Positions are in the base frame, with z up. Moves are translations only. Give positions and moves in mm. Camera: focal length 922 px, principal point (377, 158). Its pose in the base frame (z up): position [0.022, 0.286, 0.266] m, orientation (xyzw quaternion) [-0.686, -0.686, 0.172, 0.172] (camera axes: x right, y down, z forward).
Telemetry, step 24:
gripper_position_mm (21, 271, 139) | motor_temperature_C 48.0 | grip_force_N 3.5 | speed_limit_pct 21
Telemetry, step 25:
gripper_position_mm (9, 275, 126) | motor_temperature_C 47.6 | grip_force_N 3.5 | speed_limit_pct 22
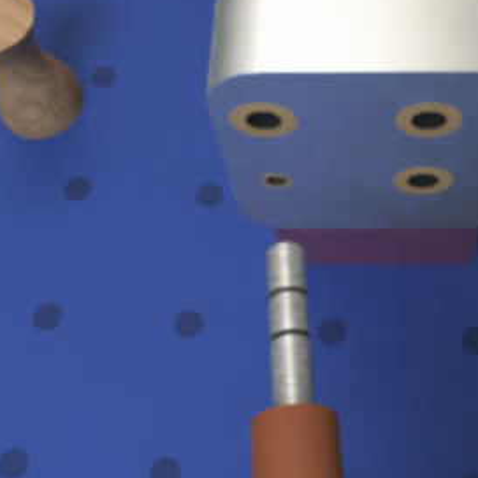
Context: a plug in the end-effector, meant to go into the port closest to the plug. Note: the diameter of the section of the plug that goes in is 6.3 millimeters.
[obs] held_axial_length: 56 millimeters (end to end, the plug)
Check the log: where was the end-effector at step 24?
(21, 271, 139)
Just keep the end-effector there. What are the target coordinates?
(9, 275, 126)
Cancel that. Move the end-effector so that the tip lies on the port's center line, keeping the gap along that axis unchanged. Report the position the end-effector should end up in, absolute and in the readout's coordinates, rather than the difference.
(9, 270, 126)
